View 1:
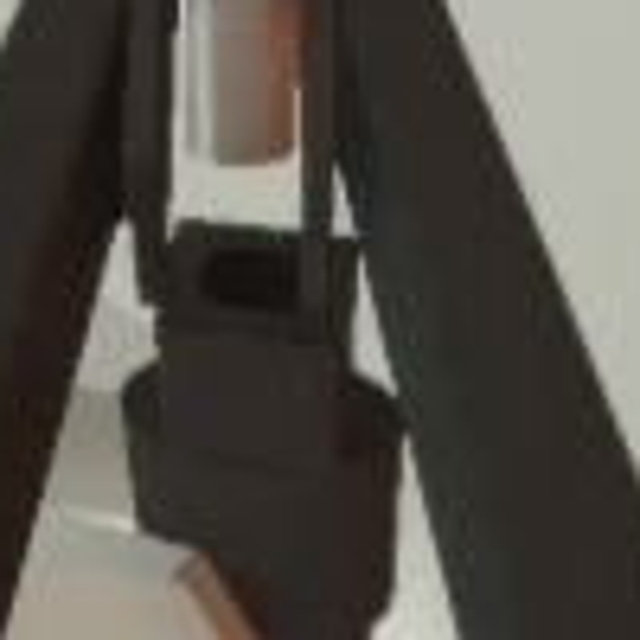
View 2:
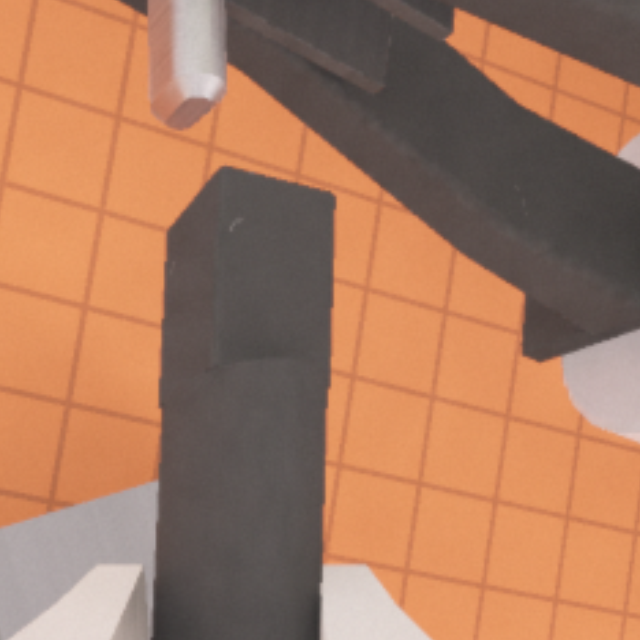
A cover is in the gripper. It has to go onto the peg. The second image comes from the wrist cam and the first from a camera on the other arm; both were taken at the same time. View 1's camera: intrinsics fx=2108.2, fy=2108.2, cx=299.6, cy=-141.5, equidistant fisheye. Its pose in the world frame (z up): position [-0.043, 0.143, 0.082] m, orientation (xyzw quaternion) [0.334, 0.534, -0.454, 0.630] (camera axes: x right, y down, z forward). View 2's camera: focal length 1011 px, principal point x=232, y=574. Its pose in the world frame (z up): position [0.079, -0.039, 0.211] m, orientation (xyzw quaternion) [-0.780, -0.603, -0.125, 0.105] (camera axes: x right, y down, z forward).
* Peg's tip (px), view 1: x=241, y=153
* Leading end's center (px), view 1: x=257, y=279
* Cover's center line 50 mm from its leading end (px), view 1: x=268, y=581
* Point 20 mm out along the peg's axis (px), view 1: x=244, y=313
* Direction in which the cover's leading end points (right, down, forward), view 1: [-0.01, -0.76, -0.65]
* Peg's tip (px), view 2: x=188, y=113
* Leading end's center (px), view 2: x=247, y=212
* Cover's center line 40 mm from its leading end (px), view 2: x=232, y=619
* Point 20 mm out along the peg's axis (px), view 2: x=194, y=320
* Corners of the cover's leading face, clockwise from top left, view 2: x=220, y=161, x=339, y=191, x=269, y=254, x=163, y=231
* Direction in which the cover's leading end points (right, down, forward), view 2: [0.04, -0.99, 0.11]
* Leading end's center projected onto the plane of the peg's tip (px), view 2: x=245, y=137
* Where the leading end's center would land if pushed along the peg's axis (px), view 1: x=256, y=214

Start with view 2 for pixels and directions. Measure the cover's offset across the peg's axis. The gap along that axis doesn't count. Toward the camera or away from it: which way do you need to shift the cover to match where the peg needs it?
Toward

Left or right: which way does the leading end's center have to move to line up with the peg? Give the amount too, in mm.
Left, 5.4 mm

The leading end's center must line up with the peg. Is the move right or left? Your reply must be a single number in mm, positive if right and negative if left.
-5.4

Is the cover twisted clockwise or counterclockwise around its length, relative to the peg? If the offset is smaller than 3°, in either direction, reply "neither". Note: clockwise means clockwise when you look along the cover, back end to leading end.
Counterclockwise

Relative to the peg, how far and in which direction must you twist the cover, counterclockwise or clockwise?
Twist it 8° clockwise.

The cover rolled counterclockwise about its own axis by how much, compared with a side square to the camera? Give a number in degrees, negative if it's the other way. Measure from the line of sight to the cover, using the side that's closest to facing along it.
-23

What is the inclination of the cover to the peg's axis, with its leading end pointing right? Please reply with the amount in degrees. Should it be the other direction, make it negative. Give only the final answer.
4

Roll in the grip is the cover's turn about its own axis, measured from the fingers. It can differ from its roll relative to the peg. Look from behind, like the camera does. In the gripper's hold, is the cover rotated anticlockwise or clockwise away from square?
It's rotated clockwise by 26 degrees.

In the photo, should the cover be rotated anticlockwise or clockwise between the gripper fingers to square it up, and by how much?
It should be rotated 26° anticlockwise between the fingers.

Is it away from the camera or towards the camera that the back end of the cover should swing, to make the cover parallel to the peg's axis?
Away

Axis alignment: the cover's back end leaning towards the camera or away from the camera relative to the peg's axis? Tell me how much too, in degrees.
Towards, 2°

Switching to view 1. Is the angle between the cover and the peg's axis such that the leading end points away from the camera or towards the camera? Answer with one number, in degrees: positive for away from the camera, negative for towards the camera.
-4

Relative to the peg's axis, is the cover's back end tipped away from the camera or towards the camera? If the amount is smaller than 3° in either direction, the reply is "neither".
Away
